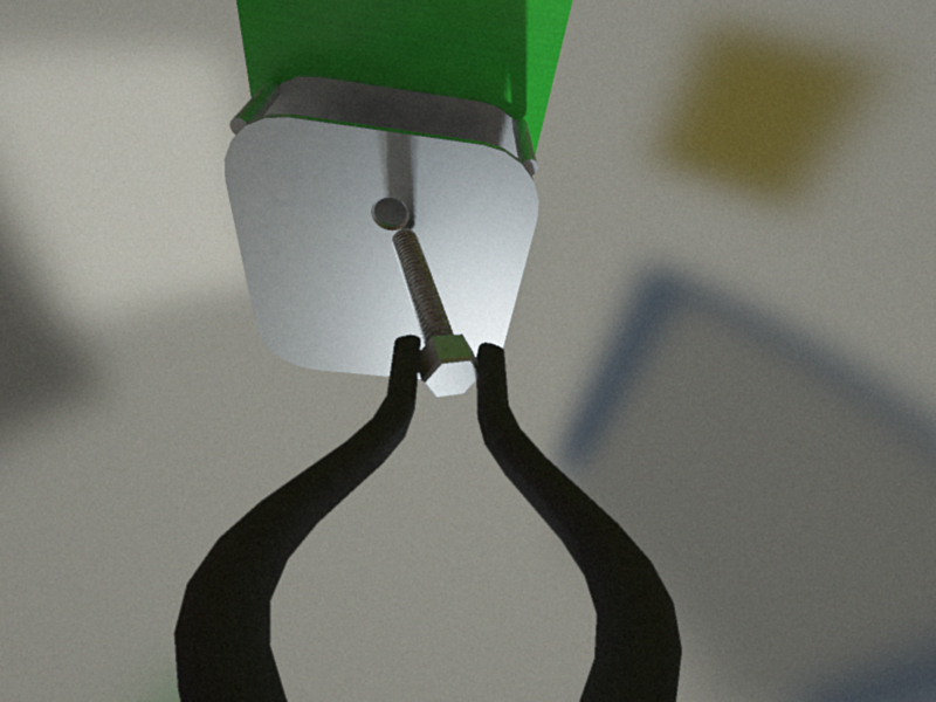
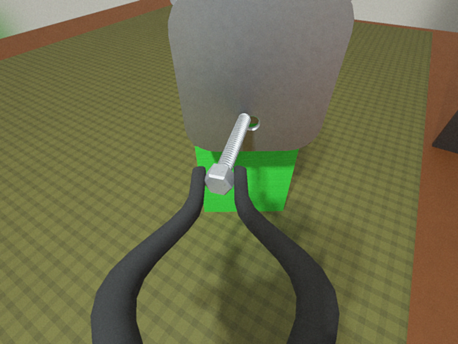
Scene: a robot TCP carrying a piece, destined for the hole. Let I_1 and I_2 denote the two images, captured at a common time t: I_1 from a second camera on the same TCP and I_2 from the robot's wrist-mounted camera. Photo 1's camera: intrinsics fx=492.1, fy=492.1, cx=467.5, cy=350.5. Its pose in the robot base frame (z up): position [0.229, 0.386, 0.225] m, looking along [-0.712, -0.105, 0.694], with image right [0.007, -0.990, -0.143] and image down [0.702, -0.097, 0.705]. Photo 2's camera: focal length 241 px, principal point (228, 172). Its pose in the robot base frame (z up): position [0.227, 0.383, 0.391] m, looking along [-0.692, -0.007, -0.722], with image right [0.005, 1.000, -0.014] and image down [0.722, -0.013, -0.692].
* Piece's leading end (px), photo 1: (404, 239)
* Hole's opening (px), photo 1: (390, 213)
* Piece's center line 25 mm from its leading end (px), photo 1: (422, 291)
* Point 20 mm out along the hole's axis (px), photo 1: (382, 251)
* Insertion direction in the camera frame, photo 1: [-0.01, -0.70, 0.71]
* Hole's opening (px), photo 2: (251, 123)
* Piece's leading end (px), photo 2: (244, 118)
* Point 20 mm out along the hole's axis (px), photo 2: (254, 143)
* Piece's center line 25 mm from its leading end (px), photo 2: (234, 143)
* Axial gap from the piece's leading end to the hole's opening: 3.4 mm
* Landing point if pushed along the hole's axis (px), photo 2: (244, 115)
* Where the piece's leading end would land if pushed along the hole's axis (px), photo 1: (405, 233)
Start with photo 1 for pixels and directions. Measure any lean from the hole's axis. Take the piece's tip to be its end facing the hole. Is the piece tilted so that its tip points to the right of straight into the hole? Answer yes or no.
no
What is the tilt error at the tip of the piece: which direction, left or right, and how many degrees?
Left, 16°
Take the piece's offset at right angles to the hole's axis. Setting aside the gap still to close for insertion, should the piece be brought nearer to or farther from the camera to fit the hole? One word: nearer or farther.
nearer
